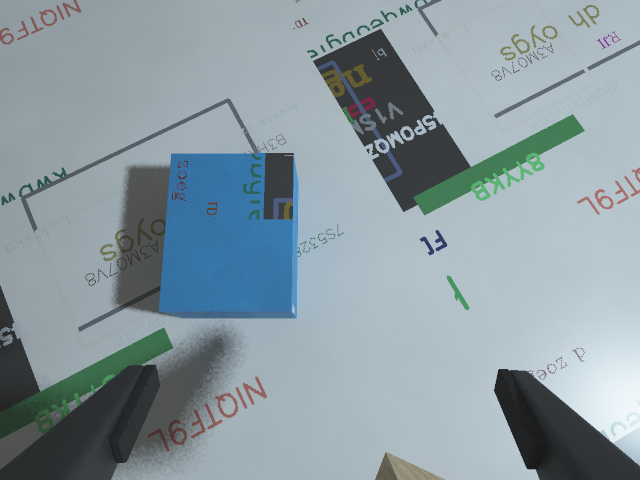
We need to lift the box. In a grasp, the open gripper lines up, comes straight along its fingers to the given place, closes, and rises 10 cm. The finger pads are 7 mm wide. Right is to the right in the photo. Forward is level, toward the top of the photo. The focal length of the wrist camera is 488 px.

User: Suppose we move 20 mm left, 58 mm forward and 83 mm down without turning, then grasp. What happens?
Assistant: A finger hits the box on the way in.
